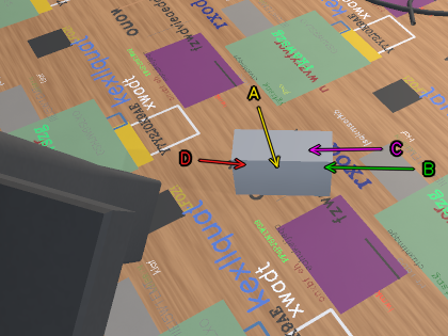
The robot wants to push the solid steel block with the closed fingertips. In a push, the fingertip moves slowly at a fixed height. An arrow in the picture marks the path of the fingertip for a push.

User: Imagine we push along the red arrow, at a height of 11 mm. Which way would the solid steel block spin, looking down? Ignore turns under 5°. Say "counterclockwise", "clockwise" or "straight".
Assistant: straight
